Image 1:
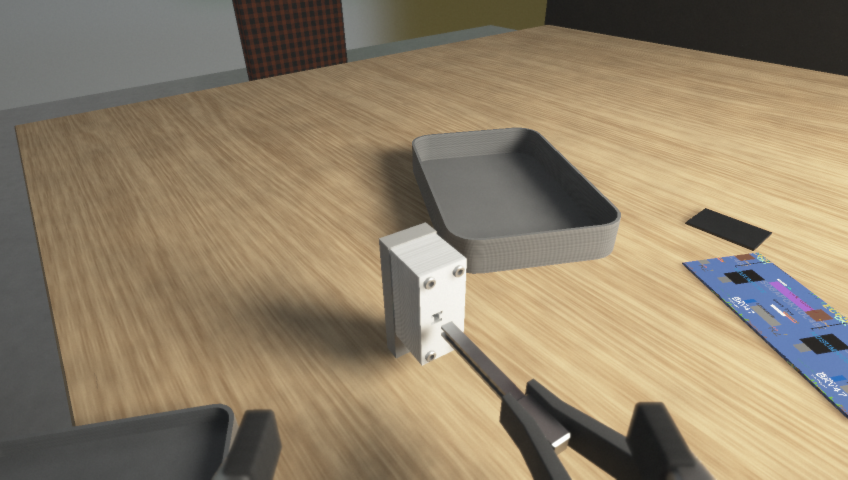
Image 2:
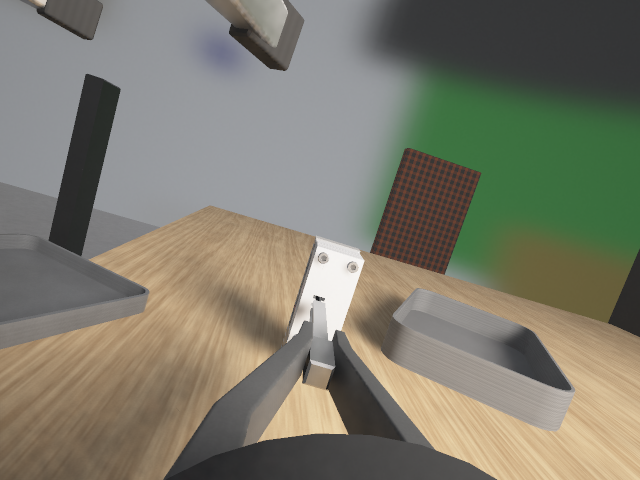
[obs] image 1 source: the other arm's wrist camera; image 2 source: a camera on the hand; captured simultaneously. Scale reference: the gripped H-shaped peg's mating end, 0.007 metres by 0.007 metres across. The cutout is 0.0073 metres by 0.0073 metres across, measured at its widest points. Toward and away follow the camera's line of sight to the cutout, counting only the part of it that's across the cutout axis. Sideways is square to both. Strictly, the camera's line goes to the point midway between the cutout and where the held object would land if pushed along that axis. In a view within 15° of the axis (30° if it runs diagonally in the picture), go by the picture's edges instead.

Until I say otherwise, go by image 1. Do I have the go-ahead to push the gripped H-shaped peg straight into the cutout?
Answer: Yes. It's lined up and straight, so slide it straight in.

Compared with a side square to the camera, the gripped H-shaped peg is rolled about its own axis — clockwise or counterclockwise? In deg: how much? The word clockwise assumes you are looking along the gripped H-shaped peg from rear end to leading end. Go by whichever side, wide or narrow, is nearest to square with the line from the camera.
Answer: Hard to tell from this view: probably between 45.0° clockwise and 15.0° clockwise. I'd look again from closer, or from another side.
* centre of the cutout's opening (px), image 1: [436, 318]
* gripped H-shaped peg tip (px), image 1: [446, 328]
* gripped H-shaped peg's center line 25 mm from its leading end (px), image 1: [474, 357]
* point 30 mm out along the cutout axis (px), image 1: [469, 352]
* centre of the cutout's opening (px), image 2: [317, 302]
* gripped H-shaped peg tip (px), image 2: [317, 306]
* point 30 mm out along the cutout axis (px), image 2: [318, 319]
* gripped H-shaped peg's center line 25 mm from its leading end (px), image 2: [317, 321]
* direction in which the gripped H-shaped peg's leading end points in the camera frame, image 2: [-0.01, -0.14, 0.99]
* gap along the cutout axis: 9 mm
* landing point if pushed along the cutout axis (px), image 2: [317, 302]
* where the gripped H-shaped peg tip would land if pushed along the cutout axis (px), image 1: [436, 318]
